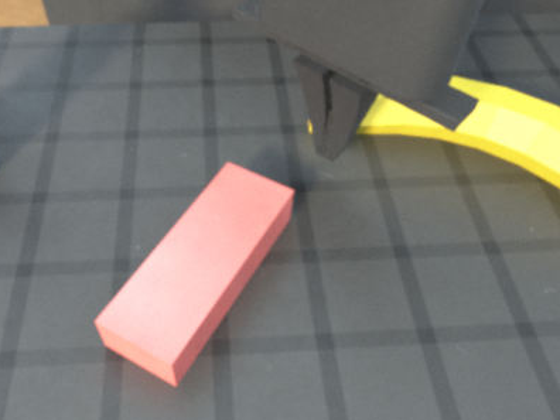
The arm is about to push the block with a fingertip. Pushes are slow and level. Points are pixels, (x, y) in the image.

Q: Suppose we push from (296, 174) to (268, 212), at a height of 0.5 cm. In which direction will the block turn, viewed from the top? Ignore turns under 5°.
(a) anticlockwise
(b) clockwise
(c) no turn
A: c
